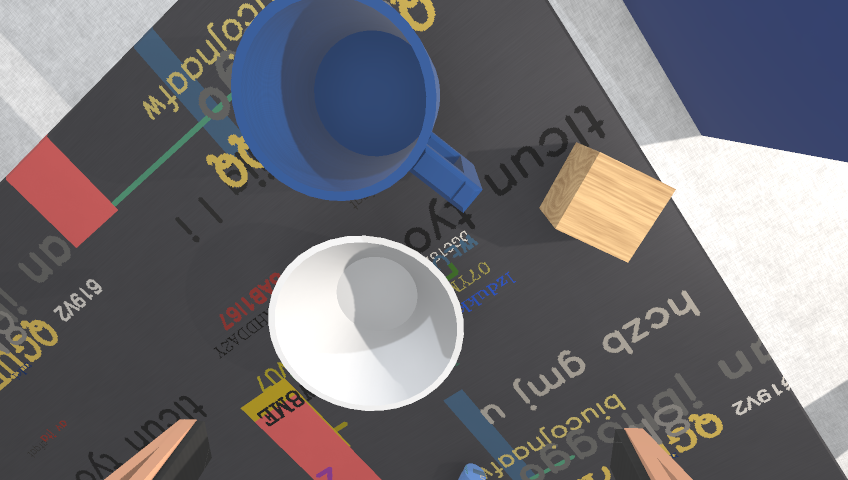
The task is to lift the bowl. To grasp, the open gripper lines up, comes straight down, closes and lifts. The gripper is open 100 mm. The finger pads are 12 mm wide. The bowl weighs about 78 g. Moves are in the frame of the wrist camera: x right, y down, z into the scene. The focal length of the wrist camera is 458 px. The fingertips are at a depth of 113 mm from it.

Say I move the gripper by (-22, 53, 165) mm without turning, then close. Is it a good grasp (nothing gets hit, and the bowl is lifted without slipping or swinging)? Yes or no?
No

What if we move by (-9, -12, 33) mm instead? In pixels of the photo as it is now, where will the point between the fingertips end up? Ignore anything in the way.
(381, 359)

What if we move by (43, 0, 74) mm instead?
(517, 362)

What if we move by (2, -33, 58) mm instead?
(416, 284)
